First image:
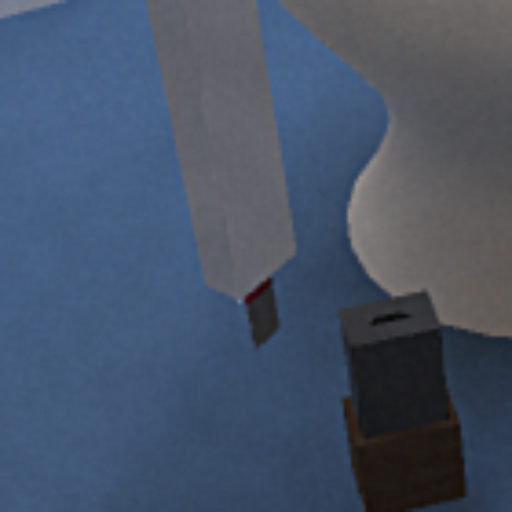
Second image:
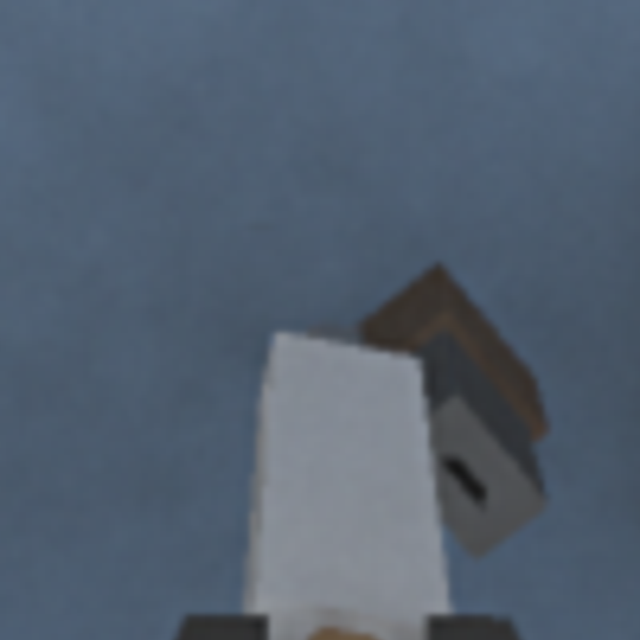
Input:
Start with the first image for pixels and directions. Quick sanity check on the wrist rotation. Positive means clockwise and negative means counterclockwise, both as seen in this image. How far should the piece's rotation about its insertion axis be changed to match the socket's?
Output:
40°
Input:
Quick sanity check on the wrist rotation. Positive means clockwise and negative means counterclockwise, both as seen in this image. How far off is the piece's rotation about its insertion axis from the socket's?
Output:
-40°
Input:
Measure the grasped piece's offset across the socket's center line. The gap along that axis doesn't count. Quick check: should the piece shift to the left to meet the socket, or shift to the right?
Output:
It should shift to the right.
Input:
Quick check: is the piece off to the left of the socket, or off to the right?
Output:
It's off to the left.
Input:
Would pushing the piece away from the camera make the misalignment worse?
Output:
No
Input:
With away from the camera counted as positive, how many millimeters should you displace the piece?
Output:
1.5 mm
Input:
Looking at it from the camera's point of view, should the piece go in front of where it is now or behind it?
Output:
behind
